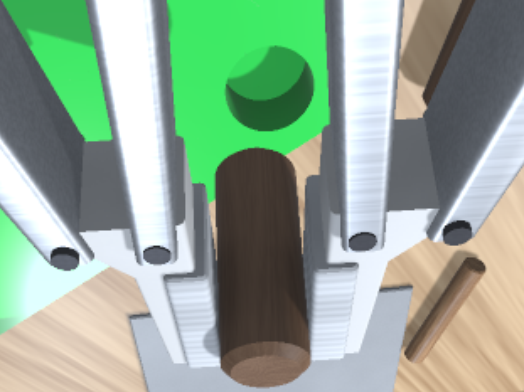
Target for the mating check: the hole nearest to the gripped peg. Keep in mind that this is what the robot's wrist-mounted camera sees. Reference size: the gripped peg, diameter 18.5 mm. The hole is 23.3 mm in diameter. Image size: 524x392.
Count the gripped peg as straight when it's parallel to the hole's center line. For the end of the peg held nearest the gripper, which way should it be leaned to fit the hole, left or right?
right
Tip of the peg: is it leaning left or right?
Right.
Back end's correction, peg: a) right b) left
a
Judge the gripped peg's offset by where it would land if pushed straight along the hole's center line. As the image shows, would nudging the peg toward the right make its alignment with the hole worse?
No
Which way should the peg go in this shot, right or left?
It should go right.
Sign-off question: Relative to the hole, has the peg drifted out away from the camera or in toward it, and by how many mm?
In toward the camera, 3.6 mm
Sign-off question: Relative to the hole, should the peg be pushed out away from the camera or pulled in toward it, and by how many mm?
Out away from the camera, 3.6 mm
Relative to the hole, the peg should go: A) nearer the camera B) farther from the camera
B
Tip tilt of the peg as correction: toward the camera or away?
As correction, the tip should be tilted 12° away from the camera.
